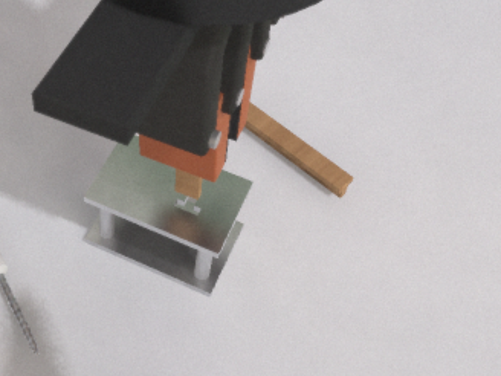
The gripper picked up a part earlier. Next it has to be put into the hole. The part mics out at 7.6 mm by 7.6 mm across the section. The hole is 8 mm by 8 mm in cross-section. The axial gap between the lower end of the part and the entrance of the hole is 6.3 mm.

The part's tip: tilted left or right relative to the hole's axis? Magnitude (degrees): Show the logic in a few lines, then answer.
Tip at (191, 187)
10 mm back along its center line: (192, 167)
If it were straight, that would be at (193, 167)
The difference has a component of 1.2 px left
At about 3.37 px/mm, that's 1.2 / 3.37 = 0.4 mm
Its top leans asin(0.4 / 10) = 2° that way, so its tip points right
=> 2° right
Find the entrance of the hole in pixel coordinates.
(190, 200)
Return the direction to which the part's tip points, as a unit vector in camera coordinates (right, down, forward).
[0.02, 0.67, 0.75]
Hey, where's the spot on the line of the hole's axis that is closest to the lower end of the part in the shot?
(192, 189)
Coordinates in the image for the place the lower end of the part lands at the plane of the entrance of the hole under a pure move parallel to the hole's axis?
(189, 198)
